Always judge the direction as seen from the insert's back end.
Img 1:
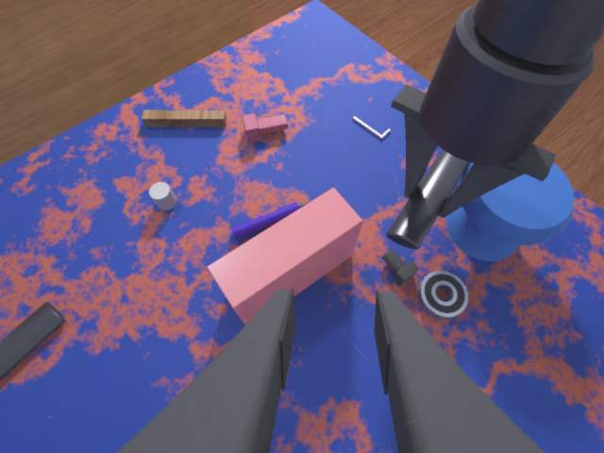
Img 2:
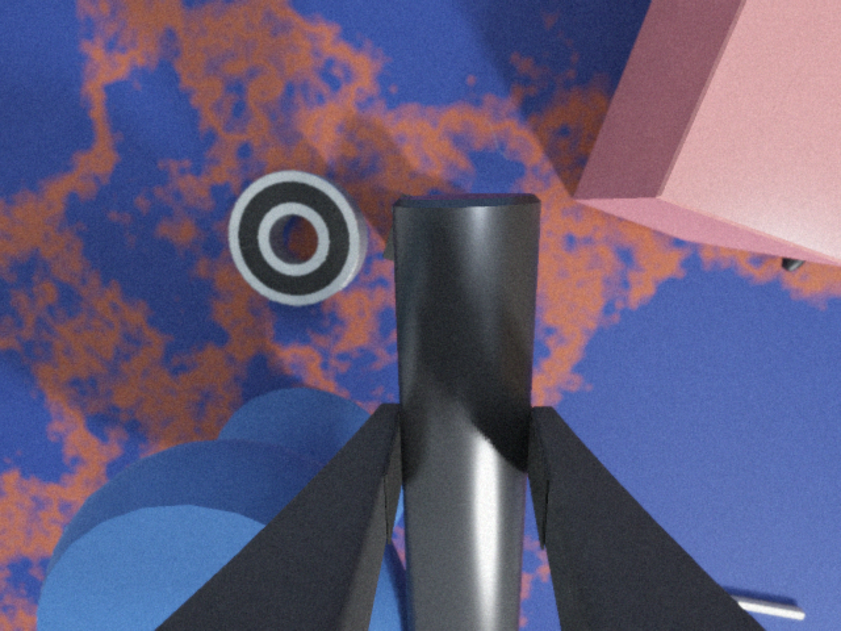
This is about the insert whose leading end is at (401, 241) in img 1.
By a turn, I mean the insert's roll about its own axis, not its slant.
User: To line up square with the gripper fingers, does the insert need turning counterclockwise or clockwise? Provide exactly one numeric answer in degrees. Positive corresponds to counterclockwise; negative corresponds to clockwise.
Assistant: 14
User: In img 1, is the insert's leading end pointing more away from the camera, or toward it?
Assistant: Toward
